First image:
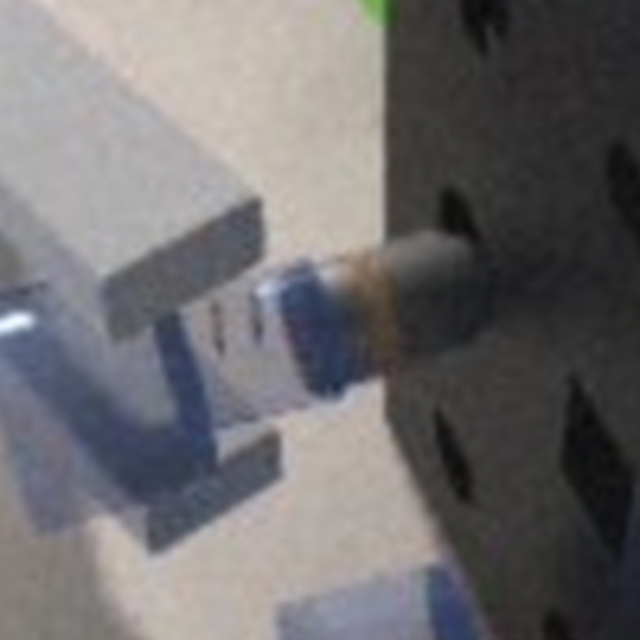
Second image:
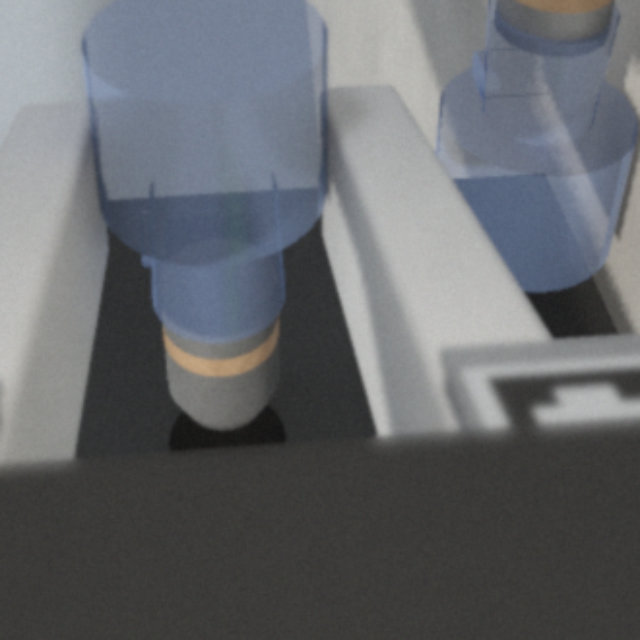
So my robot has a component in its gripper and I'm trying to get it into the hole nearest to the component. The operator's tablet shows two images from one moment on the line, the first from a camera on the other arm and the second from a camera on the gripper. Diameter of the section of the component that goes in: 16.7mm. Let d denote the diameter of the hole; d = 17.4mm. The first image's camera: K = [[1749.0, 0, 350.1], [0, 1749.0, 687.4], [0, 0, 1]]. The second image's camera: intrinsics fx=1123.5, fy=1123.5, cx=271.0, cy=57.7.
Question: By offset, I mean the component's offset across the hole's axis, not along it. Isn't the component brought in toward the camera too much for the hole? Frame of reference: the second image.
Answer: No
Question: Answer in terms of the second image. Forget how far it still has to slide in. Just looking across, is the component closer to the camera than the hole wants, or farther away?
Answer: farther away
